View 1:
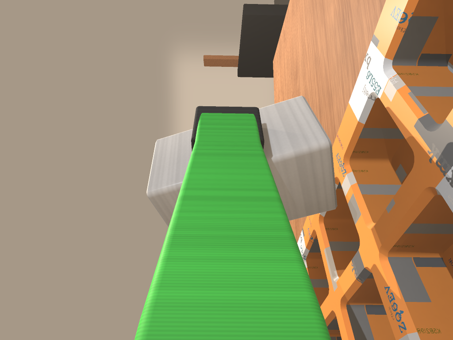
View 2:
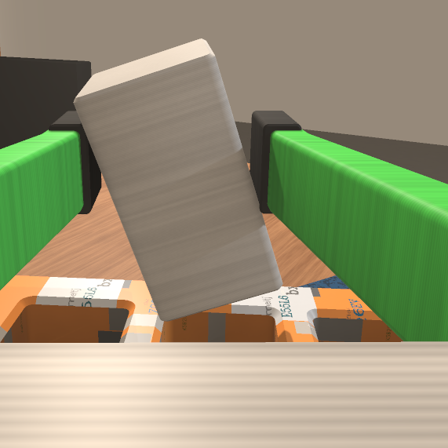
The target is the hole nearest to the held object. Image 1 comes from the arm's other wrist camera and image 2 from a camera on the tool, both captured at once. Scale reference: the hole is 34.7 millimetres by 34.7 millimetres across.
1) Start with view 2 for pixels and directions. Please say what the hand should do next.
Tilt the held object's tail end 18° right and 6° away from the camera, pivoting on its tip. Turn it 5° clockwise, as seen from its tail end. Shift the held object 1.1 mm right and 6.4 mm towards the camera. Then slide it straight in.
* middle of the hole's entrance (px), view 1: (370, 160)
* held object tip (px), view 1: (320, 150)
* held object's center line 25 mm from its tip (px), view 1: (258, 168)
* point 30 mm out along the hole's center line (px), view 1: (290, 159)
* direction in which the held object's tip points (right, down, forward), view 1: [0.95, -0.27, -0.13]
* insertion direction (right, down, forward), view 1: [1.00, 0.01, 0.01]
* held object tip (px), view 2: (216, 273)
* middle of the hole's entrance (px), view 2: (219, 338)
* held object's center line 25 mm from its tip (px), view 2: (190, 199)
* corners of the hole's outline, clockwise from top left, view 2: (166, 304), (274, 309), (286, 380), (151, 373)
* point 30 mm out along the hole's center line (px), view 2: (221, 242)
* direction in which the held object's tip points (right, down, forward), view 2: [0.31, 0.89, 0.33]
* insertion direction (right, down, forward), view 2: [0.00, 0.96, 0.27]
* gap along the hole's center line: 17.2 mm
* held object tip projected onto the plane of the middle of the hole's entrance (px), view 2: (215, 325)
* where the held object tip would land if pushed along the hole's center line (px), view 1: (364, 151)

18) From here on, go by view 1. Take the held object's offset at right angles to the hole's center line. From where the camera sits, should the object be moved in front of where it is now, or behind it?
in front

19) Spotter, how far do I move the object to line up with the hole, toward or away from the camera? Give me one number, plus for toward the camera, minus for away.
+5.5 mm
